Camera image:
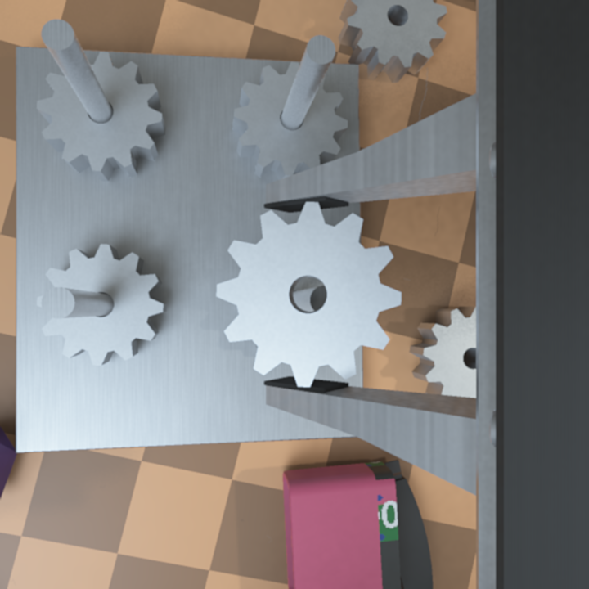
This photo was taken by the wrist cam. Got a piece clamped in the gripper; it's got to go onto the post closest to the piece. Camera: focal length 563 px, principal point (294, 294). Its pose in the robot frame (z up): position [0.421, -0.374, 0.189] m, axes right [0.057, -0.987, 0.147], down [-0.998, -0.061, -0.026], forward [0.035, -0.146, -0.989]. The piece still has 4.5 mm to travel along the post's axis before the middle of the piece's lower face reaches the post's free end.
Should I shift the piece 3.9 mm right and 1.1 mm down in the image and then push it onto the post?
Not yet. Tilt the piece's back end 12° right, pivoting on its leading end. Then make that move, and guide it straight on.

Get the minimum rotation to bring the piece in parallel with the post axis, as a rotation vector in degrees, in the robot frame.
[12, 2, 0]

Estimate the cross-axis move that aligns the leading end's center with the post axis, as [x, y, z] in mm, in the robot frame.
[-0.9, -4.0, 0.0]

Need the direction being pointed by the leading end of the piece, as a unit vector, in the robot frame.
[0.04, -0.21, -0.98]

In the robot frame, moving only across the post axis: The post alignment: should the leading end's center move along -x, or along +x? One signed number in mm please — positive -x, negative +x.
0.9

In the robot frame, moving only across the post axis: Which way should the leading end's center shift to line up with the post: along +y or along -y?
-y

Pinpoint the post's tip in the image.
(324, 300)

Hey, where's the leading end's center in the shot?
(310, 294)

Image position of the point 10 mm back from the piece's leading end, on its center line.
(308, 294)

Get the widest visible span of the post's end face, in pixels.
30 px

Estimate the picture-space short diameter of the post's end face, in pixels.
29 px

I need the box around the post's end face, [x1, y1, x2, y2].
[309, 285, 338, 314]

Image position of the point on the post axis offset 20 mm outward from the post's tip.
(346, 298)

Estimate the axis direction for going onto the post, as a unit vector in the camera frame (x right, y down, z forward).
[-0.15, 0.03, 0.99]

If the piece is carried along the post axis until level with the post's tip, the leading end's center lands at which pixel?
(306, 295)
